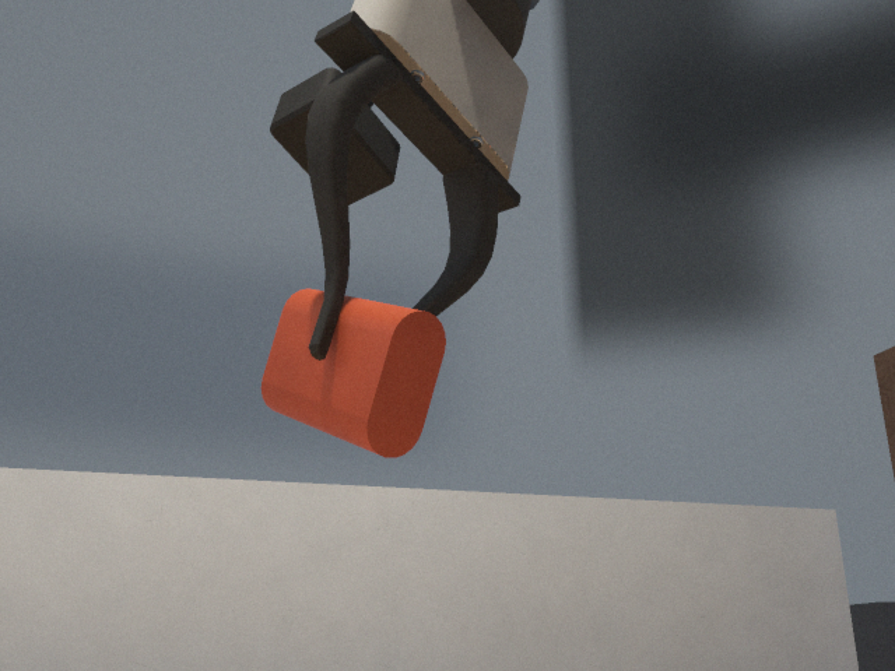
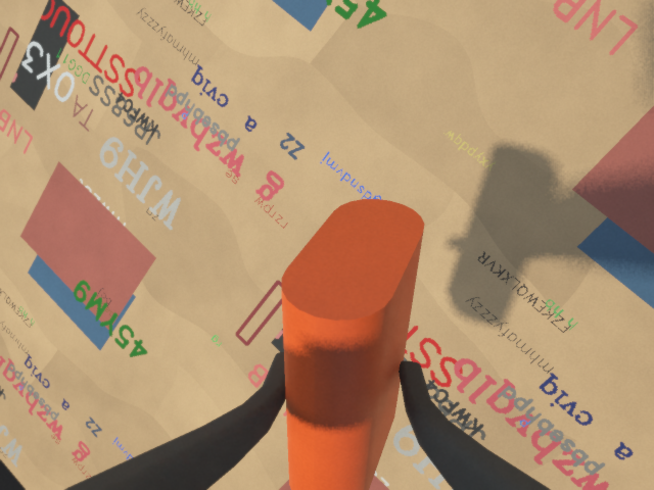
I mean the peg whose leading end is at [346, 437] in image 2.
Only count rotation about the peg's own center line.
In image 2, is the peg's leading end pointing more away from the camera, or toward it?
Away
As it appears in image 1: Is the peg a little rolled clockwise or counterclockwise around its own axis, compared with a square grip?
Counterclockwise
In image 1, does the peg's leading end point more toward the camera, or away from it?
Toward
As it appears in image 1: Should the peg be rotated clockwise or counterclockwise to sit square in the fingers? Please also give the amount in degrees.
18° clockwise
